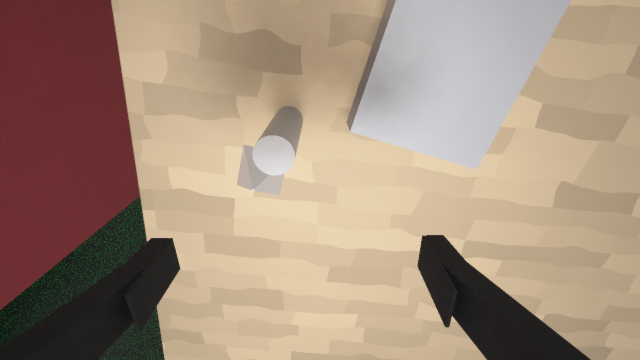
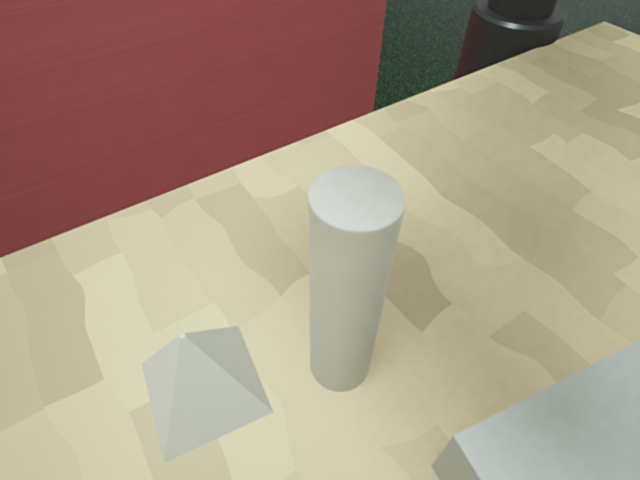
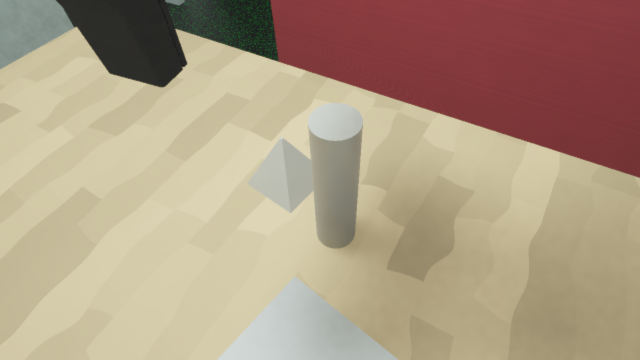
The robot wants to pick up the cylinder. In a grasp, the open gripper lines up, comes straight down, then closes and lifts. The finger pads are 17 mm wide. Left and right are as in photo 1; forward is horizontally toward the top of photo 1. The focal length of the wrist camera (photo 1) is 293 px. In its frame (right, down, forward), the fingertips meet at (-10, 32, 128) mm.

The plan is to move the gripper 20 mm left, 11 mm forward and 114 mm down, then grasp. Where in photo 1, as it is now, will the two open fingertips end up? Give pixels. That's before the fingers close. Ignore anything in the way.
(213, 148) and (349, 146)

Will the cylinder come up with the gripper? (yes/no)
yes
